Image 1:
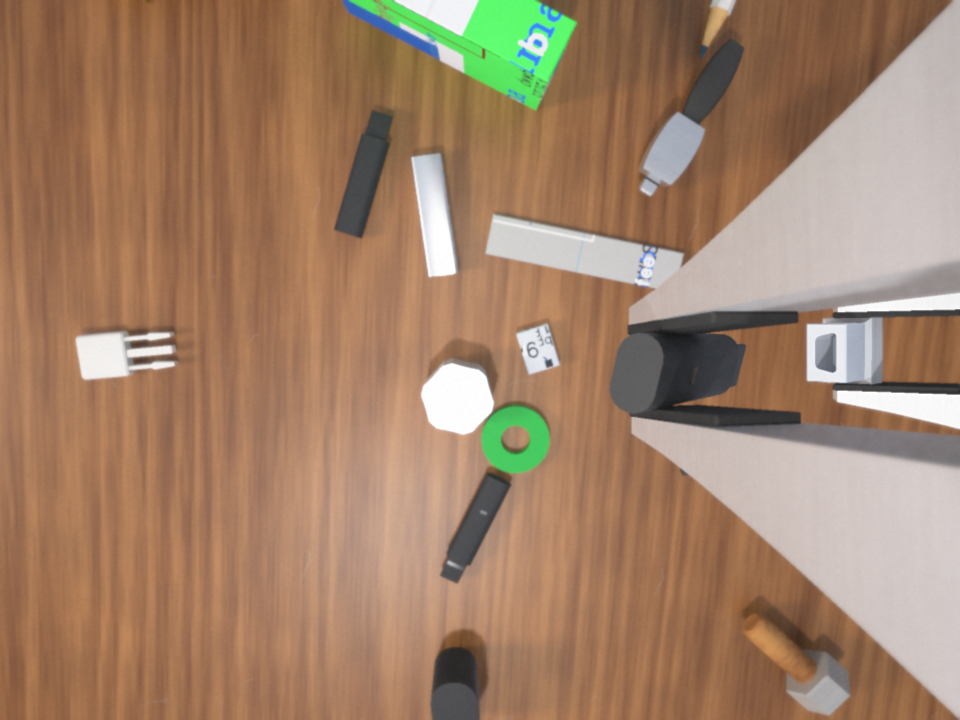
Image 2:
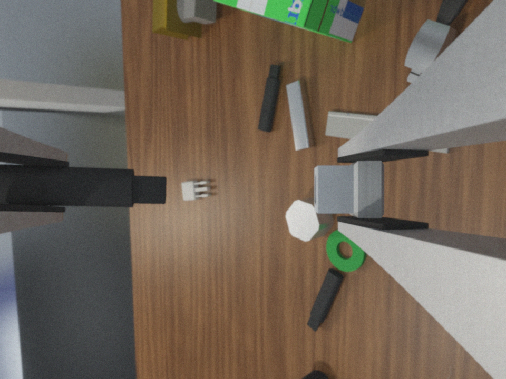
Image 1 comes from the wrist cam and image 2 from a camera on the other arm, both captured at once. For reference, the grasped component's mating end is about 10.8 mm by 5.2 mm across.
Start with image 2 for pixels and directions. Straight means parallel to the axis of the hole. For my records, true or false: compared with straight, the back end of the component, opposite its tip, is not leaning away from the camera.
True
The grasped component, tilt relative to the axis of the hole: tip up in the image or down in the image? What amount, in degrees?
down, 2°
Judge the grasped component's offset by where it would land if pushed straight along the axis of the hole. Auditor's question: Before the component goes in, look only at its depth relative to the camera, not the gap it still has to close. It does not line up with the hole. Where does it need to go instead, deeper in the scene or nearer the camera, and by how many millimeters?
Deeper in the scene, 3 mm
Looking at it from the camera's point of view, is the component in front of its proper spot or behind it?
front
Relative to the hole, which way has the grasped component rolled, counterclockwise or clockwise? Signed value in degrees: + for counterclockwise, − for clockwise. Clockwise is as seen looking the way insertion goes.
-14
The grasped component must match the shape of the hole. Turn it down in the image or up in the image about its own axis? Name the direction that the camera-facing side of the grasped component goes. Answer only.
up
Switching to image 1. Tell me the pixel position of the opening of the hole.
[825, 352]
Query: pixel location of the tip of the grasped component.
[731, 363]
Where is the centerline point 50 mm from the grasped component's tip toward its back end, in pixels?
[658, 371]
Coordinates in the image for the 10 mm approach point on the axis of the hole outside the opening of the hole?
[810, 354]
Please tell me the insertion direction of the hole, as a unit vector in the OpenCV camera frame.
[0.76, -0.05, 0.65]
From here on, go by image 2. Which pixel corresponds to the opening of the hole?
[315, 189]
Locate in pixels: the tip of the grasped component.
[166, 189]
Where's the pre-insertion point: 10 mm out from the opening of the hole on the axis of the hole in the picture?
[289, 189]
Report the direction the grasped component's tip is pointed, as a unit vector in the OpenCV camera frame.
[0.98, 0.03, 0.18]
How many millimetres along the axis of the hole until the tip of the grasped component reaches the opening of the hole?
57 mm
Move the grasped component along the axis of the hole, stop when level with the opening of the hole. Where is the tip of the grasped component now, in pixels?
[316, 189]
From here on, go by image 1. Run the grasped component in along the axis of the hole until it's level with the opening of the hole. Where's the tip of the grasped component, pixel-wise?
[834, 352]
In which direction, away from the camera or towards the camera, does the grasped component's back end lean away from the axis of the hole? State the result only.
towards
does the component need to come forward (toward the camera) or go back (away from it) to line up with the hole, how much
back, 3 mm
